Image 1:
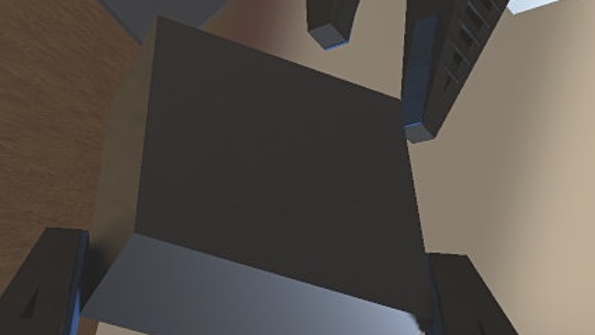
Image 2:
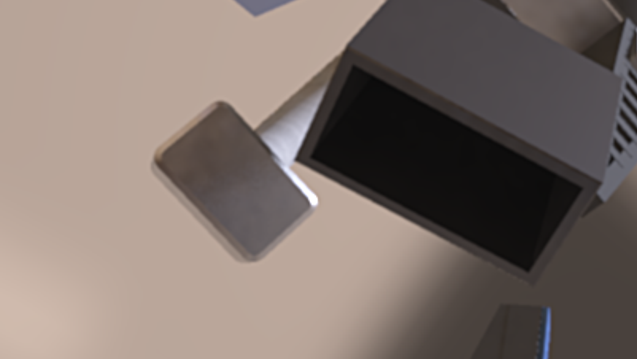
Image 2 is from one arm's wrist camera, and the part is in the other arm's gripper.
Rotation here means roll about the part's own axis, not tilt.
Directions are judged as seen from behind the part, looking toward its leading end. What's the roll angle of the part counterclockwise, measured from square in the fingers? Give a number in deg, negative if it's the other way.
-21.8
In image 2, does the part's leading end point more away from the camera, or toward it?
toward
